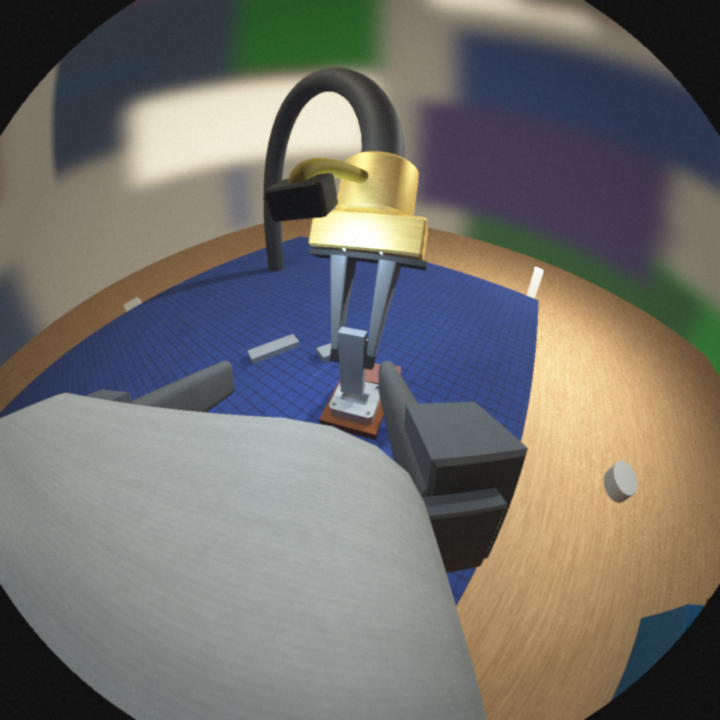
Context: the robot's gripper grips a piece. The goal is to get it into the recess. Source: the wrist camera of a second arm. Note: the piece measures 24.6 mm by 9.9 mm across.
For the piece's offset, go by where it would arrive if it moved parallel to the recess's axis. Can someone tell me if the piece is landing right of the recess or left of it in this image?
It's landing left of it.

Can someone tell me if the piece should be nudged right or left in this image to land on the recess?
It should be nudged right.

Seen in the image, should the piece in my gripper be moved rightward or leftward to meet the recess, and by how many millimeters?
Rightward, 1.9 mm
